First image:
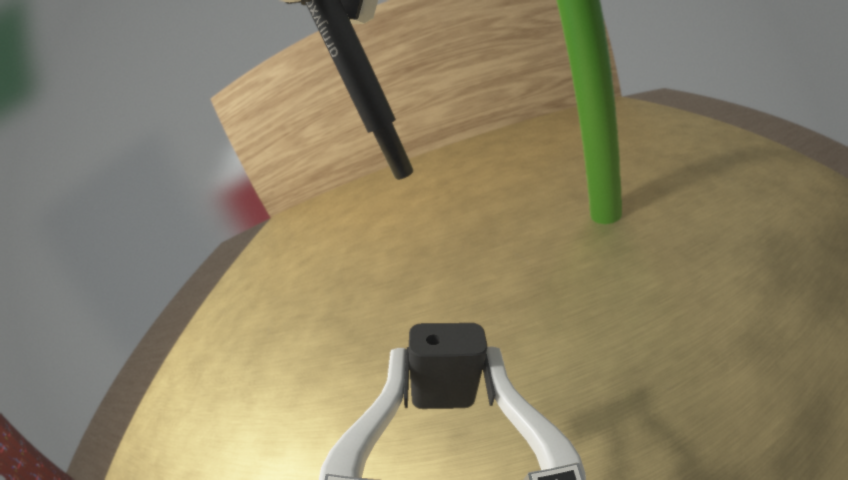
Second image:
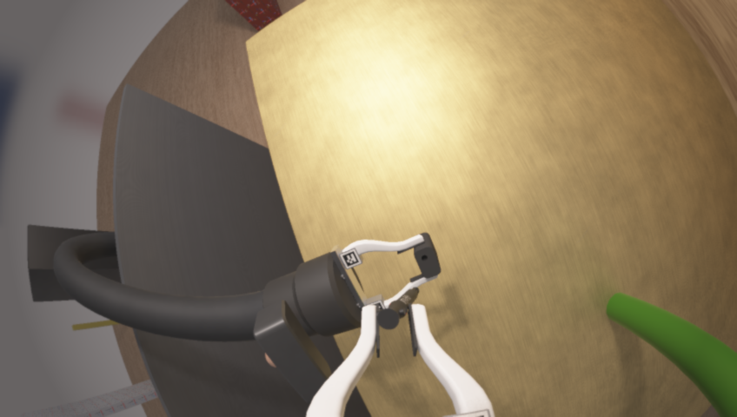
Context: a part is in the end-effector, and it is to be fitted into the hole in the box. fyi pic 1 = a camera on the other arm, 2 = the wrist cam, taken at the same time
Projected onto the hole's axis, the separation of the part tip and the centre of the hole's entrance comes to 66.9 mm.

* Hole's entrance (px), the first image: [433, 339]

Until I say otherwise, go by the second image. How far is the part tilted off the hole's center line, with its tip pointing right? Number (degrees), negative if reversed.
9

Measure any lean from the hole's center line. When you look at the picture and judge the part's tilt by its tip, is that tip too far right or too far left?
The tip is too far right.
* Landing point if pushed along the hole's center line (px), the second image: [414, 252]
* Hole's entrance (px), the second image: [424, 258]
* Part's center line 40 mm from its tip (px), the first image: [336, 30]

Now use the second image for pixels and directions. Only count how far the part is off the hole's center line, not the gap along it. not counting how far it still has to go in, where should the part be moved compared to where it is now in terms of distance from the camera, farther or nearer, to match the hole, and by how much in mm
farther, 6.2 mm

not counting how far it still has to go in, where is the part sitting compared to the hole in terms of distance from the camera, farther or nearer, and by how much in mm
nearer, 6.2 mm

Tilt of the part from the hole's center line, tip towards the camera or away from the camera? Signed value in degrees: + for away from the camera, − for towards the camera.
21

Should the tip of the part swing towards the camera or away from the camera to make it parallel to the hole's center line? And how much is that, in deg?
Towards, 21°
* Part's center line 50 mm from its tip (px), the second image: [397, 309]
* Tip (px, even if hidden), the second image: [415, 290]
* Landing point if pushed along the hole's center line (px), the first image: [411, 352]
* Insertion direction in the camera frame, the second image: [0.15, -0.22, 0.97]
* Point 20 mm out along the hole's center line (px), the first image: [434, 301]
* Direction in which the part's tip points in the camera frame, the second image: [0.33, 0.12, 0.93]
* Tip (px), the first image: [404, 175]

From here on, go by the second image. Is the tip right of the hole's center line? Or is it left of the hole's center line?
Left

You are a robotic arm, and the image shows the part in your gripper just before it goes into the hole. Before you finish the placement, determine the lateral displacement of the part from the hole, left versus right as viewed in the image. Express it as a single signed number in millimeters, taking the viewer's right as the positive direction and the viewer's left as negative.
-8.8 mm
